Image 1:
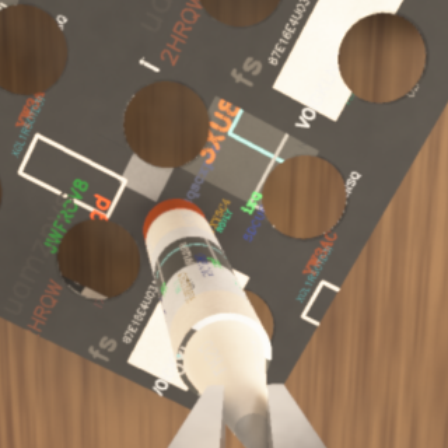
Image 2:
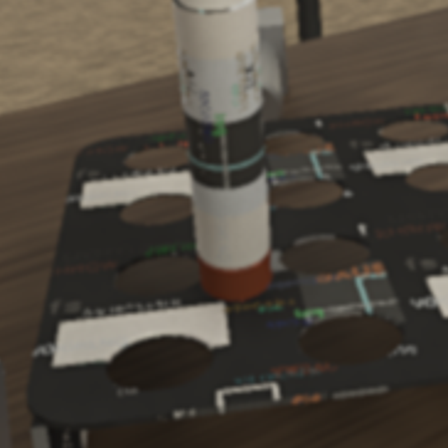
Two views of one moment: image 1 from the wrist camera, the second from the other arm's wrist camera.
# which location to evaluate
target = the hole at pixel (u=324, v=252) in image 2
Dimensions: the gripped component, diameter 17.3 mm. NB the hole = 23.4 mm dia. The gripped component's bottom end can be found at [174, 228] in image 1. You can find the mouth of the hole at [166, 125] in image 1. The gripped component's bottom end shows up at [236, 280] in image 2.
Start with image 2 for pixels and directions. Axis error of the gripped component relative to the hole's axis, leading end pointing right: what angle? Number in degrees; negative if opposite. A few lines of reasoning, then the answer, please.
Leading end at [236, 280]
50 mm back along its center line: [222, 102]
If it were straight, that would be at [217, 83]
The difference has a component of 5.7 px right
At about 4.48 px/mm, that's 5.7 / 4.48 = 1.3 mm
Its back end leans asin(1.3 / 50) = 1° that way, so its leading end points left
So: -1
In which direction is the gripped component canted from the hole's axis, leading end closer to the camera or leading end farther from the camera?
farther
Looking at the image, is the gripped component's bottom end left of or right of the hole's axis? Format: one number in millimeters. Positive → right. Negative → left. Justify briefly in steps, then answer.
Leading end at [236, 280], hole at [324, 252]
Gap along the axis ≈ 2.7 mm
Pushed straight in, it lands at [237, 290]
Its miss has a component of 89.4 px left
Scale that way ≈ 3.98 px/mm
Offset = 89.4 / 3.98 = 22.5 mm
So: -22.5
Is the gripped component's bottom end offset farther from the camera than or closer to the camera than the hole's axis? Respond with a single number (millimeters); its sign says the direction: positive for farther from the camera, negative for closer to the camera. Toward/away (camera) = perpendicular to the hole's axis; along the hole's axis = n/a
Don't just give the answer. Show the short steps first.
Leading end at [236, 280], hole at [324, 252]
Gap along the axis ≈ 2.7 mm
Pushed straight in, it lands at [237, 290]
Its miss has a component of 29.5 px closer to the camera
Scale that way ≈ 1.82 px/mm
Offset = 29.5 / 1.82 = 16.2 mm
So: -16.2
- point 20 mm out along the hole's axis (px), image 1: [158, 133]
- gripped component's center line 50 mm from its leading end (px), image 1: [202, 300]
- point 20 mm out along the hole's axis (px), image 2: [319, 180]
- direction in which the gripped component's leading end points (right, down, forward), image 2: [0.02, 0.85, 0.53]
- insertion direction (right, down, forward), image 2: [0.06, 0.94, 0.33]
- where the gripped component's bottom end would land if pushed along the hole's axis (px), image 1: [175, 226]
